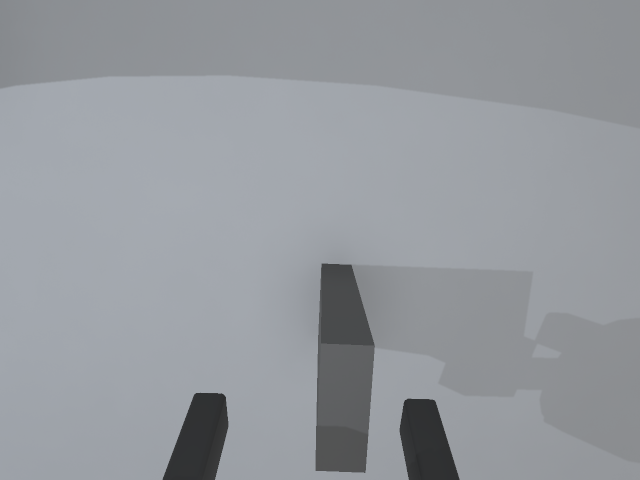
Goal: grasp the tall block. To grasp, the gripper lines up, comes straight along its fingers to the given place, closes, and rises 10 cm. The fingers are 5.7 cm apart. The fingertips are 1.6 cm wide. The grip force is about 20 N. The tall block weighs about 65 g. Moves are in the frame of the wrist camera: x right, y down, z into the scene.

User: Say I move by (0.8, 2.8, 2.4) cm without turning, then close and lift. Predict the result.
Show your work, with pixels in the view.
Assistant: Open fingertips: (262, 452) and (408, 457)
Their height above the table: 7.5 cm
Way in: clear.
Between the pads: nothing. They close 0.6 cm to the side of it.
Answer: The fingers miss it, and close on air.
